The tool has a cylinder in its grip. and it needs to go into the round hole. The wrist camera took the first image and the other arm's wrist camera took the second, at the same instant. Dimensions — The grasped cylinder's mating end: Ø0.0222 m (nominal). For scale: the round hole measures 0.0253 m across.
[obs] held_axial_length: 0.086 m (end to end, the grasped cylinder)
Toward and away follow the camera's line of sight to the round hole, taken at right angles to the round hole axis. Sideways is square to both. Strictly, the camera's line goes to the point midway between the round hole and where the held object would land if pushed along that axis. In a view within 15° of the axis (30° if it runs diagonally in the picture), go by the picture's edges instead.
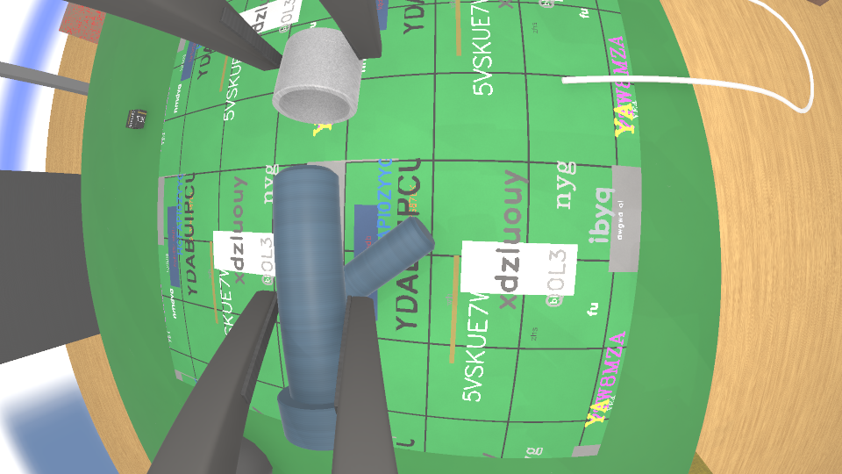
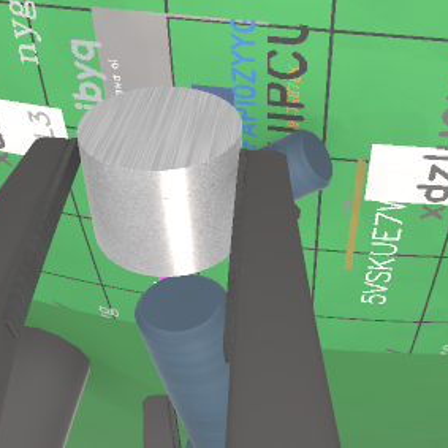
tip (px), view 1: (305, 173)
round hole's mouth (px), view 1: (314, 107)
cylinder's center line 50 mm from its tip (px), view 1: (314, 327)
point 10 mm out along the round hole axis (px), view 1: (310, 133)
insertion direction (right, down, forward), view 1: [0.04, -0.99, 0.10]
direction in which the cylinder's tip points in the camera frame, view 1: [-0.08, -0.99, 0.10]
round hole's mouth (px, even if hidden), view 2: (169, 226)
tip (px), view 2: (179, 301)
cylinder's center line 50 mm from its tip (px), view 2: (220, 414)
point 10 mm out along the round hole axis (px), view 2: (173, 261)
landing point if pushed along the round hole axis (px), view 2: (169, 222)
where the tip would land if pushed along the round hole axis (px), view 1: (314, 108)
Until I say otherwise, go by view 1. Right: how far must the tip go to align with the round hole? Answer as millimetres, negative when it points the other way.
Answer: 0
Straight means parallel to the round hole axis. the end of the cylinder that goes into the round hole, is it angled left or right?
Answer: left
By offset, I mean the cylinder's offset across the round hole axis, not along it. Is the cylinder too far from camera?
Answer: Yes
